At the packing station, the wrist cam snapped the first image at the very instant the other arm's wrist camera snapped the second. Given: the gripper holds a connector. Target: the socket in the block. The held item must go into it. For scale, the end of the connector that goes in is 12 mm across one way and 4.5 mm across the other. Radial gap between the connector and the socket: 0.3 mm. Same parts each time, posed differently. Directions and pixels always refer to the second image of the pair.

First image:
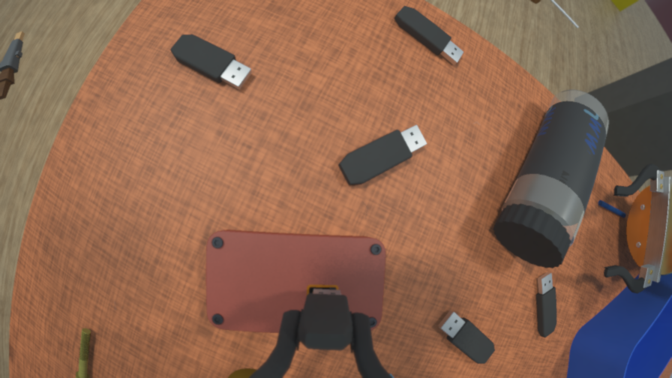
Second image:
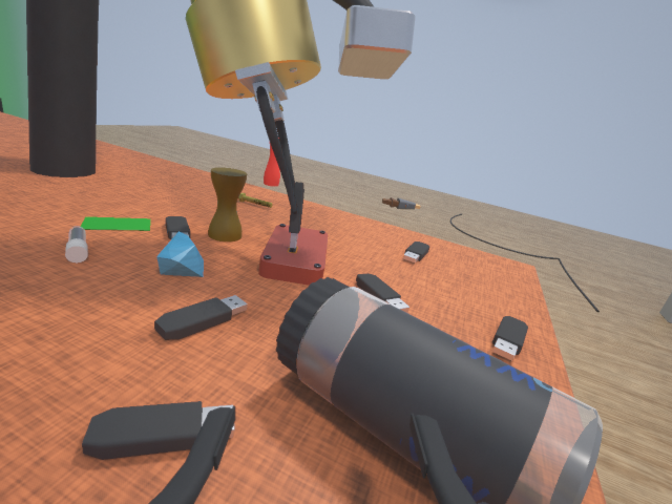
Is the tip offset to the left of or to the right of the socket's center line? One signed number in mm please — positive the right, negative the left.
-0.1

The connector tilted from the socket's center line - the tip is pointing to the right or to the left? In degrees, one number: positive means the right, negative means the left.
3

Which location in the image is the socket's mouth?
(292, 249)

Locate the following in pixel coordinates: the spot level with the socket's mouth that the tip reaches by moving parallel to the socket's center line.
(292, 250)

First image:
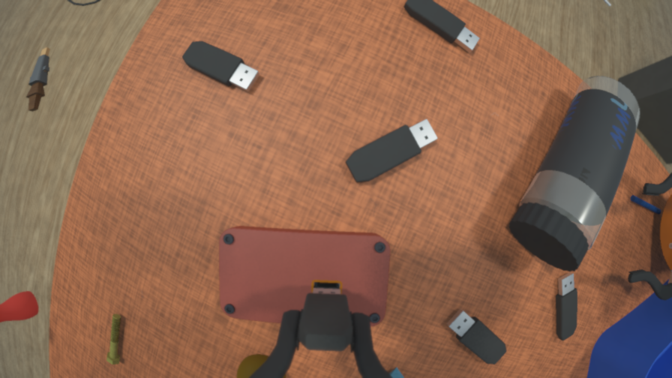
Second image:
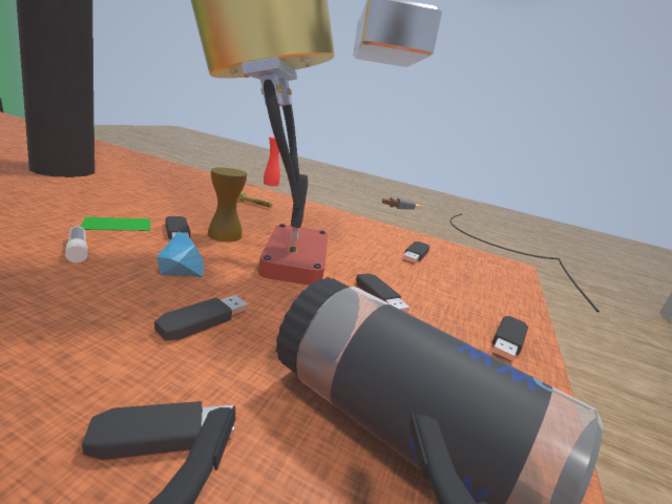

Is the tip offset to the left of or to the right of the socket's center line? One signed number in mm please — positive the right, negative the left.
0.0

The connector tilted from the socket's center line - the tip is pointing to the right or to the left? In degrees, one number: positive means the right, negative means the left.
0

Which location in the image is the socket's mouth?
(292, 249)

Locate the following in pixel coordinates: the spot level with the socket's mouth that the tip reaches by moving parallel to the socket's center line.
(292, 249)

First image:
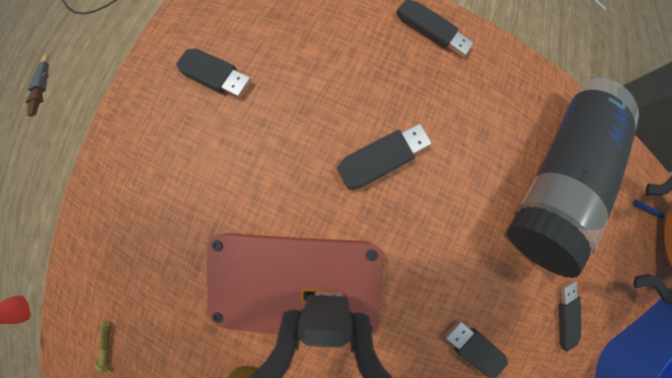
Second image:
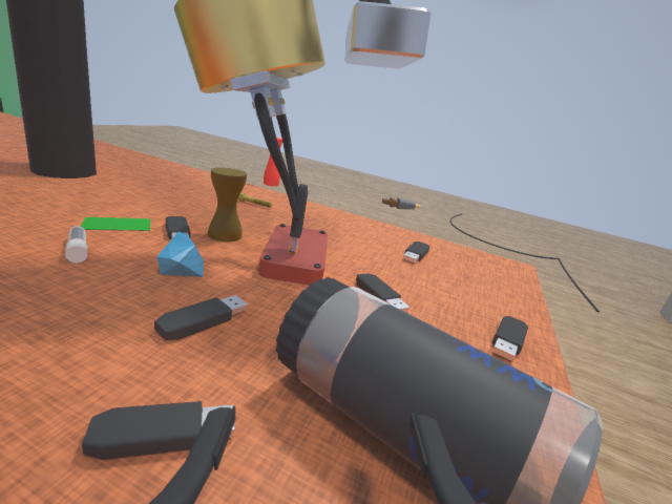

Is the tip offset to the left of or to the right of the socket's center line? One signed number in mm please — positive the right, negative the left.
0.6

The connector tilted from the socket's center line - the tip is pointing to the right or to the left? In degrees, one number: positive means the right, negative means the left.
0

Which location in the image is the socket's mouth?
(292, 249)

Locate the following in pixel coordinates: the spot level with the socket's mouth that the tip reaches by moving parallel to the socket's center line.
(293, 252)
